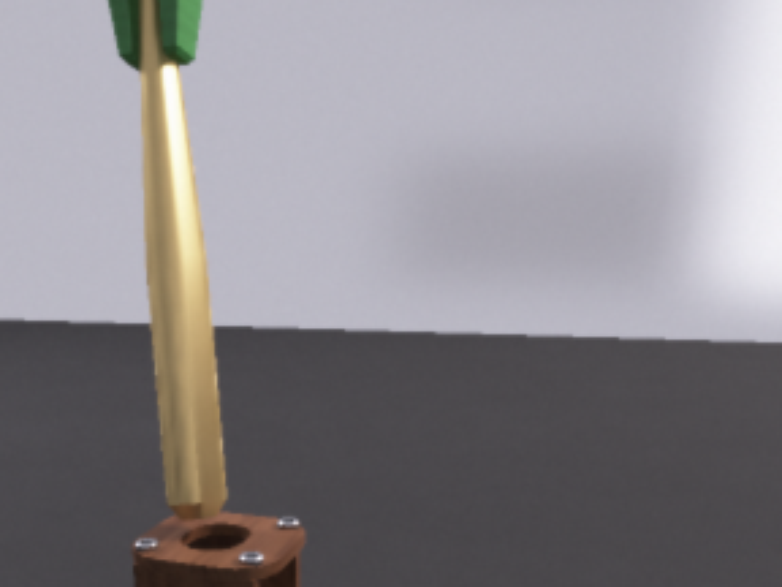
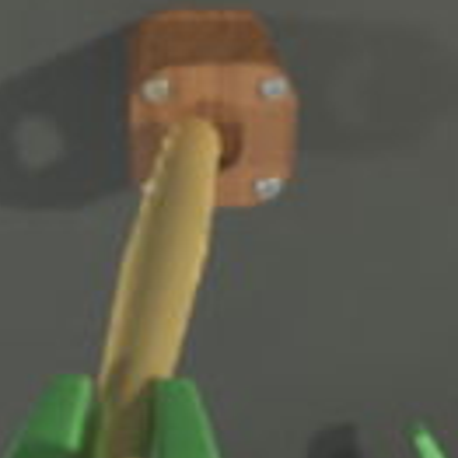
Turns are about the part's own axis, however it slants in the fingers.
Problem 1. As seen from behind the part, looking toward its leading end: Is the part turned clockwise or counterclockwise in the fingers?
clockwise

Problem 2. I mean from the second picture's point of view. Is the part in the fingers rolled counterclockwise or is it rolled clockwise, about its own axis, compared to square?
clockwise

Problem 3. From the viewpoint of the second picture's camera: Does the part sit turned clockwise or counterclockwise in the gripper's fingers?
clockwise
